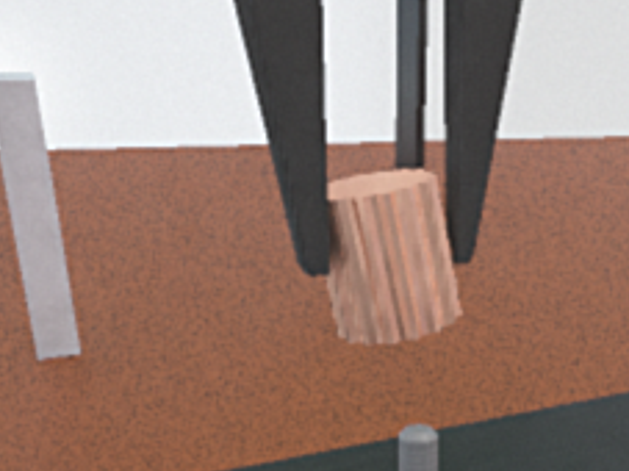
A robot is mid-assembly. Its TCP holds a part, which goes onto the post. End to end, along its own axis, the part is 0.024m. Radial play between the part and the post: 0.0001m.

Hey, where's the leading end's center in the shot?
(400, 321)
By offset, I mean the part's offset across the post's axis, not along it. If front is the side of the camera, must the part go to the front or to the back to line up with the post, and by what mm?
To the front, 3 mm.
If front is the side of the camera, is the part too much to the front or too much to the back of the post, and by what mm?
Too much to the back, 3 mm.
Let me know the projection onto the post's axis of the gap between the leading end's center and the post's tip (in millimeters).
19 mm
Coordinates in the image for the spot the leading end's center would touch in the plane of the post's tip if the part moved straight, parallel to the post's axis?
(401, 422)
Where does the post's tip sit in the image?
(418, 428)
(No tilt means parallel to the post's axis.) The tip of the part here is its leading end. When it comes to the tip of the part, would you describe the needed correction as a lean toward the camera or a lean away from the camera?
Toward
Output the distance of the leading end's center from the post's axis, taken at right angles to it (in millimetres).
4 mm
